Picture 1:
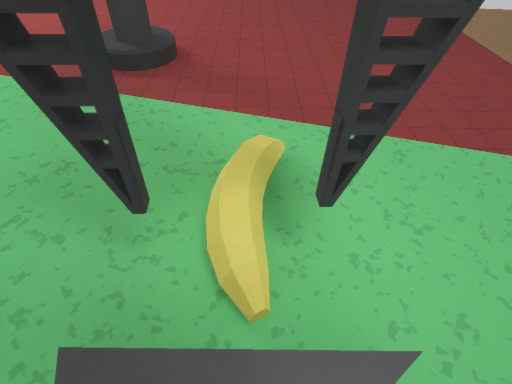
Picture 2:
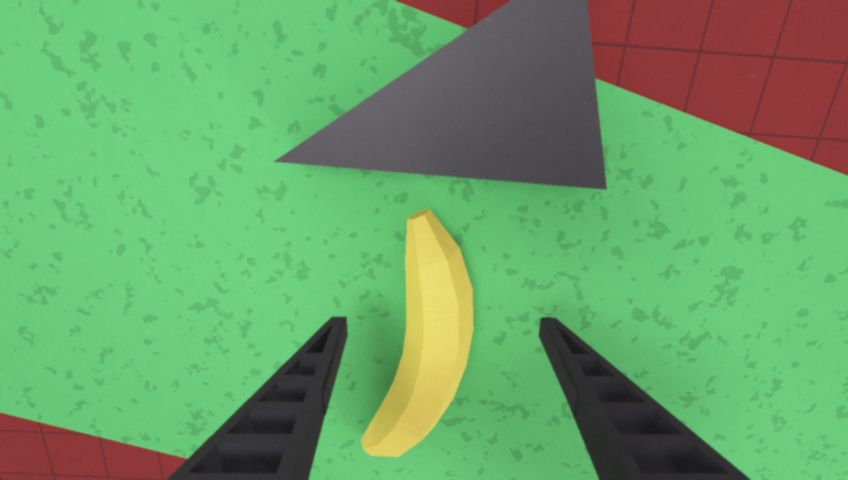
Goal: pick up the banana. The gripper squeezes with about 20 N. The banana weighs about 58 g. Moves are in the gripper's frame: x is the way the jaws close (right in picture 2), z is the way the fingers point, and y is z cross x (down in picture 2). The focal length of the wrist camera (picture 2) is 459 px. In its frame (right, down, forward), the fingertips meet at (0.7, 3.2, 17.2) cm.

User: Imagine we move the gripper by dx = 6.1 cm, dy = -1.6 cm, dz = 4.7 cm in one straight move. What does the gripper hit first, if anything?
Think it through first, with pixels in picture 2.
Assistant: Path of the gripper's tip: (443, 326) to (571, 242)
Height above the table: 4.5 cm to -0.2 cm
After 3.7 cm, a finger hits the banana at (423, 290).
Answer: The banana
